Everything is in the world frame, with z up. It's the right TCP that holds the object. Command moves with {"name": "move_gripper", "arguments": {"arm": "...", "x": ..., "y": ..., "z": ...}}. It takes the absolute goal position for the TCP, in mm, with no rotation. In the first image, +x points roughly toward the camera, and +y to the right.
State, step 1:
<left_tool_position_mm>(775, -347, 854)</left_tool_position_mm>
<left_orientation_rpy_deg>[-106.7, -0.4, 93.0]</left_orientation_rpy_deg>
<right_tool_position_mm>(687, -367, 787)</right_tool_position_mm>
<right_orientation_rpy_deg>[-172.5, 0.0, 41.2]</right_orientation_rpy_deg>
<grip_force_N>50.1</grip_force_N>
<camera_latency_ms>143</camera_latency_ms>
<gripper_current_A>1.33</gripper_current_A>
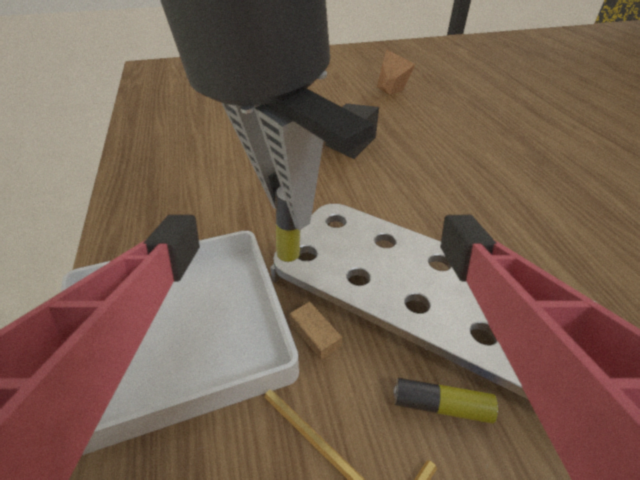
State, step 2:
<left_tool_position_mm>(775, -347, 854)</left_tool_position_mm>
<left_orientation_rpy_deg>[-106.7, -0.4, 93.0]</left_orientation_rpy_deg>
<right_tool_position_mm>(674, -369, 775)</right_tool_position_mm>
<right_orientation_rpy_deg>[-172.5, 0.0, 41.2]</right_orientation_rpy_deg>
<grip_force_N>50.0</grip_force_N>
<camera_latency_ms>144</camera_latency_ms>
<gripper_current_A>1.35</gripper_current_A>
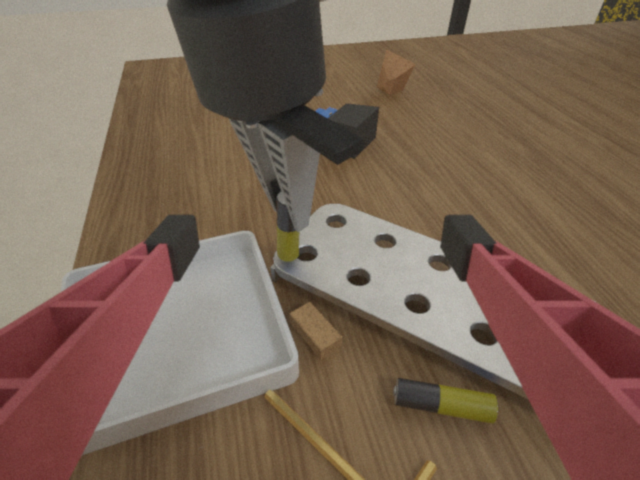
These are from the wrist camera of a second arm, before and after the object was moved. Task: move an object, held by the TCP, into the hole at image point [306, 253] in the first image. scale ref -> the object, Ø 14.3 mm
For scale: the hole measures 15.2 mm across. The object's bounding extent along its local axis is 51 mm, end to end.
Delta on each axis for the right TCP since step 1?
(-13, -2, -12)
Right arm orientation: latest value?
[-172.5, 0.0, 41.2]
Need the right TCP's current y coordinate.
-369 mm
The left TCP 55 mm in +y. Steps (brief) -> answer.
Now at (775, -347, 854)
Move by (0, 55, 0)
x: 775 + 0 = 775
y: -347 + 55 = -292
z: 854 + 0 = 854
Answer: {"name": "move_gripper", "arguments": {"arm": "left", "x": 775, "y": -292, "z": 854}}
